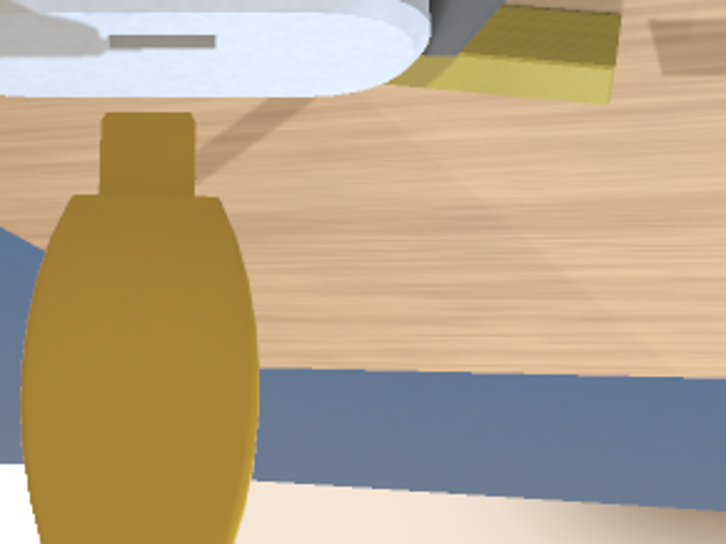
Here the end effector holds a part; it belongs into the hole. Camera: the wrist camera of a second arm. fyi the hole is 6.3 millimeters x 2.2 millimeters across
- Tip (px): (149, 115)
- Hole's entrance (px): (162, 41)
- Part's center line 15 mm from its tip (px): (142, 363)
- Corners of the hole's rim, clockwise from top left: (108, 34), (216, 34), (215, 48), (109, 48)
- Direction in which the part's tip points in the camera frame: [0.02, -0.99, 0.15]
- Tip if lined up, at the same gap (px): (162, 106)
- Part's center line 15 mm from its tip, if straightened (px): (148, 361)
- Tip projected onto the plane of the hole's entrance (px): (149, 51)
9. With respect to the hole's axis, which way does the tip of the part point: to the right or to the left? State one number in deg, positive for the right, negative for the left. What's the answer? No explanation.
+1
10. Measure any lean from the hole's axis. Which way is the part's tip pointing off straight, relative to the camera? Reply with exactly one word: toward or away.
toward
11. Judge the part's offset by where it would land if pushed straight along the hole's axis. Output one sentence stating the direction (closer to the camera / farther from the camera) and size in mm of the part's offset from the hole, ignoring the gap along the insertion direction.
The part is 1.6 mm farther from the camera.
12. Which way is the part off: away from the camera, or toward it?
away
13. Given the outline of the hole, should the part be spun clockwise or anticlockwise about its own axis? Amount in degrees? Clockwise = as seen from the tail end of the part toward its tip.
2° clockwise
